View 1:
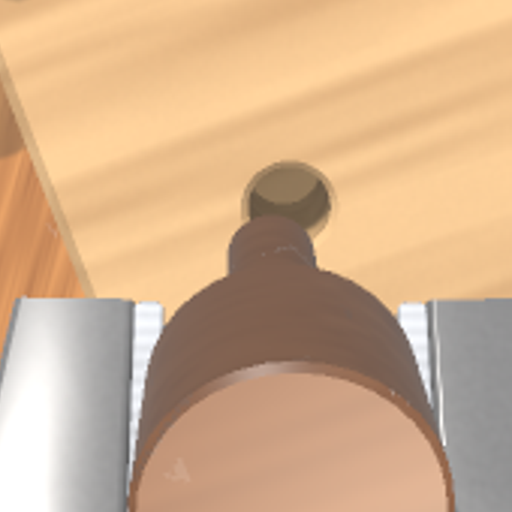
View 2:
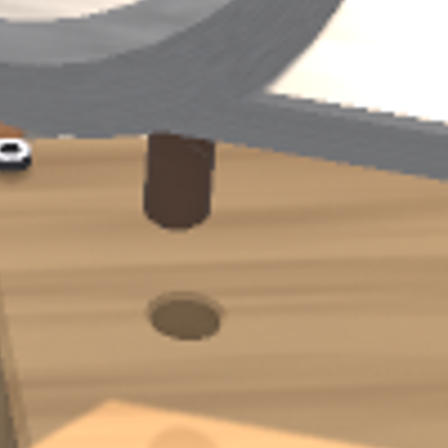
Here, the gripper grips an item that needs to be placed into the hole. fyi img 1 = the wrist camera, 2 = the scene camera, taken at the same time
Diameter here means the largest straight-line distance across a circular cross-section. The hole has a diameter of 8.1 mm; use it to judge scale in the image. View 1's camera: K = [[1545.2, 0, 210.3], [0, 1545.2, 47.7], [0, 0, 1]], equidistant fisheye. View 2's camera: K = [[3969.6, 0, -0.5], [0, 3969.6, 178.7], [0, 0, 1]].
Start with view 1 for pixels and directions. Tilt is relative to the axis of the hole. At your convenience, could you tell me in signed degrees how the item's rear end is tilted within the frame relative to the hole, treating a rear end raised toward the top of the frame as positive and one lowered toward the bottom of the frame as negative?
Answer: -2°
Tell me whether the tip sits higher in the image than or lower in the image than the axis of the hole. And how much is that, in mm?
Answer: lower, 0.8 mm
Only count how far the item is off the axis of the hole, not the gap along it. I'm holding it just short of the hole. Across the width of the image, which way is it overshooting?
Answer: To the left.
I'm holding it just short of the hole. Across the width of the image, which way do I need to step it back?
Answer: To the right.
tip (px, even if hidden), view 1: (270, 253)
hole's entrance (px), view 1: (289, 209)
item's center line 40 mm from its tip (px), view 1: (285, 437)
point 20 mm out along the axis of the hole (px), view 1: (296, 261)
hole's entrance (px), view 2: (186, 315)
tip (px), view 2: (175, 215)
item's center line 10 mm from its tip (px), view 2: (181, 144)
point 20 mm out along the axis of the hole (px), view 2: (198, 173)
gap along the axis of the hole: 14.3 mm
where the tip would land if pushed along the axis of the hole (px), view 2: (167, 316)
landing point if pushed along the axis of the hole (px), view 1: (267, 216)
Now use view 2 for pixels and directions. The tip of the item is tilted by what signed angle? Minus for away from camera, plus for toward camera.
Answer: -2°
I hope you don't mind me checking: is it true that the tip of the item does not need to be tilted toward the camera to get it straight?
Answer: No
